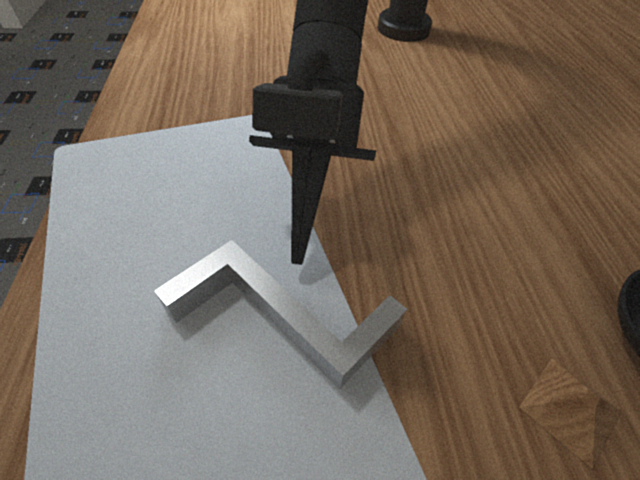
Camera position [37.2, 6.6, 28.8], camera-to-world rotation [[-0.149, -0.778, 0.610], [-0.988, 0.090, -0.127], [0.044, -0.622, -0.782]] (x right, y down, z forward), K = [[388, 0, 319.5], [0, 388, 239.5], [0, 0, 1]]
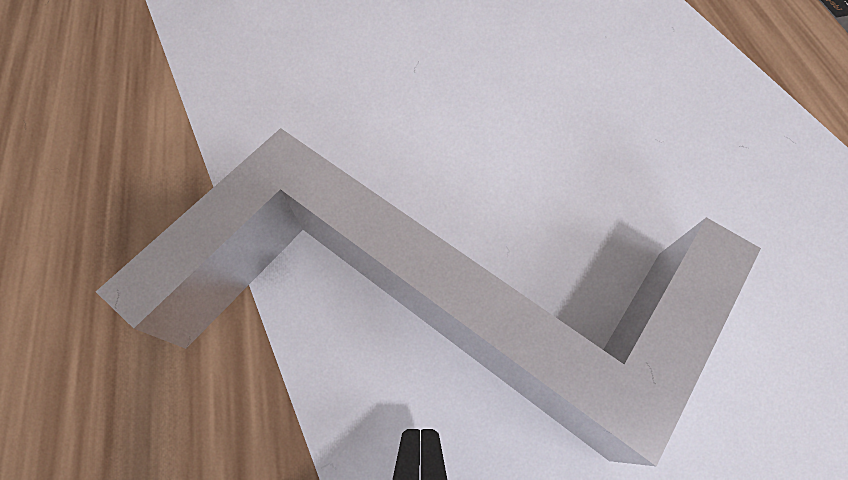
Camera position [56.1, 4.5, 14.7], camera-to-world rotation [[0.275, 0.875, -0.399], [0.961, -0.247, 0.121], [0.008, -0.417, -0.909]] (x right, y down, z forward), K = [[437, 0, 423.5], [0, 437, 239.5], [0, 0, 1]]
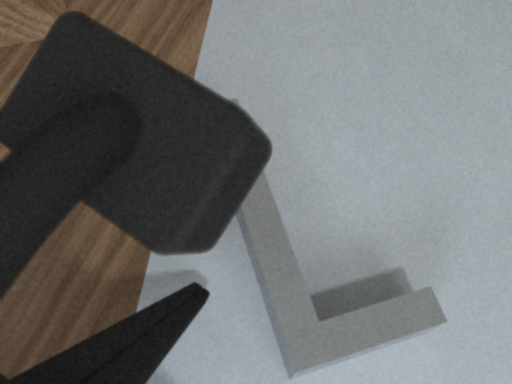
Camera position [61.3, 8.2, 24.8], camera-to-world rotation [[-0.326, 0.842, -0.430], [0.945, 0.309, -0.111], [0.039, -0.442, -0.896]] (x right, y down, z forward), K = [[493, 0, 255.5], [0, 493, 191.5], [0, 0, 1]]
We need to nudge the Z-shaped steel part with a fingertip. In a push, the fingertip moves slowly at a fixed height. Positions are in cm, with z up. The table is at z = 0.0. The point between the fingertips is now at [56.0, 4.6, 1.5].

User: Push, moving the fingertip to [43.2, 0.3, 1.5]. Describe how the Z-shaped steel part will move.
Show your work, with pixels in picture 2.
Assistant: The push goes from [420, 436] to [221, 113].
In picture 2, it goes mostly up.
The center of mass is at [436, 285].
The push's line passes left of the center of mass.
Pushing up, left of the center of mass, turns it clockwise.
Answer: It slides, and turns clockwise by about 15° (seen from above).

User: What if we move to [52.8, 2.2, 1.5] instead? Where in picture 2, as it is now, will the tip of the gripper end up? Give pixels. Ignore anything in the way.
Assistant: [315, 346]
